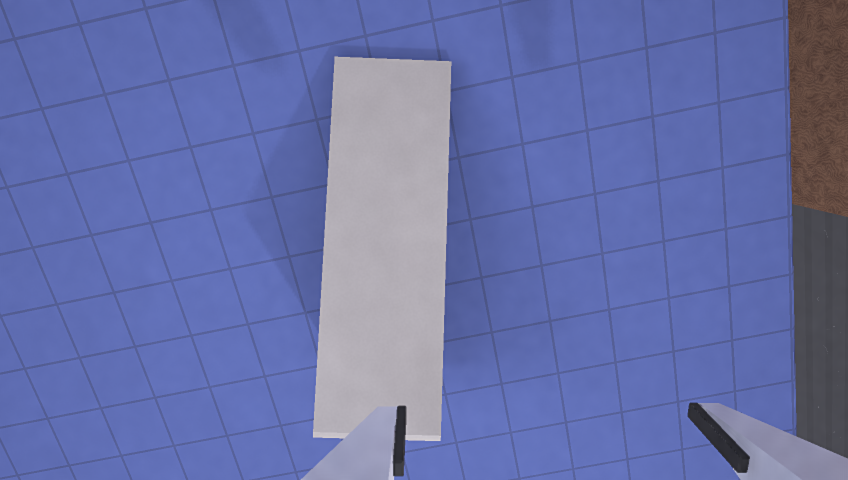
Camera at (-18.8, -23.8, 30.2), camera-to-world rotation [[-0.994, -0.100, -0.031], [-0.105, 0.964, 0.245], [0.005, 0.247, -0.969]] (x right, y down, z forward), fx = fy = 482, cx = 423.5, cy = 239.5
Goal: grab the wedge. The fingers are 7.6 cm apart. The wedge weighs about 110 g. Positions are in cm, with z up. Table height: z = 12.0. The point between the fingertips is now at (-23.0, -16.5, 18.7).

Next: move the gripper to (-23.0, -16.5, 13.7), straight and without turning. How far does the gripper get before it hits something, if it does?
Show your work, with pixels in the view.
Path of the gripper's tip: (546, 410) to (512, 330)
Height above the table: 6.7 cm to 1.7 cm
After 2.7 cm, a finger hits the wedge at (403, 368).
Answer: About 2.7 cm

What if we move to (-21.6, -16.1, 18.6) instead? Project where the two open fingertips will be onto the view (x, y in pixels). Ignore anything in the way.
(356, 417) and (633, 414)

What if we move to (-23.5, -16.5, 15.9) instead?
(425, 362) and (656, 359)
